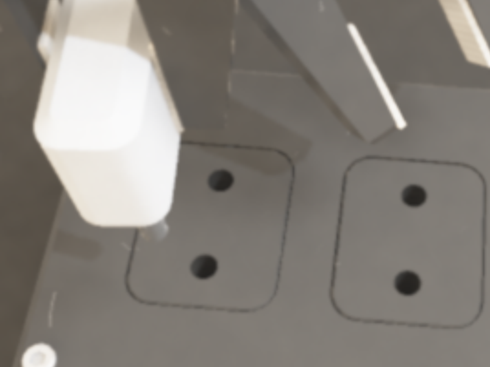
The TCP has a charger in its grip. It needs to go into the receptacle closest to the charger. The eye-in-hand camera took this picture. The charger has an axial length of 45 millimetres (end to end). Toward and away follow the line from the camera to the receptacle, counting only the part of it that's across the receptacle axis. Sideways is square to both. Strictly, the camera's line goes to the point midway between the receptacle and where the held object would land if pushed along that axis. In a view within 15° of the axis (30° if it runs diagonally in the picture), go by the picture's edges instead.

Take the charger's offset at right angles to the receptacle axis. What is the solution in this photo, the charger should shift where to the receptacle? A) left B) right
B
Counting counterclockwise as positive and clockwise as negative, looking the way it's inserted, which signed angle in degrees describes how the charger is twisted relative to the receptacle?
4°
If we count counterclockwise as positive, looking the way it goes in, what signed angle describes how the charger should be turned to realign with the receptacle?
-4°
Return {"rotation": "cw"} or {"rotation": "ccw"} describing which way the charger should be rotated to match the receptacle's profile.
{"rotation": "cw"}
